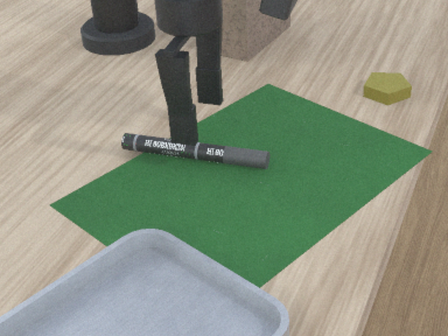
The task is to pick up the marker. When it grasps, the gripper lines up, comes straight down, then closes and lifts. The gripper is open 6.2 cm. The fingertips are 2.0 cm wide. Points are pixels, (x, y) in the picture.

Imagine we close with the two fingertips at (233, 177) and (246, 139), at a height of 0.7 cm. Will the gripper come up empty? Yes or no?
No
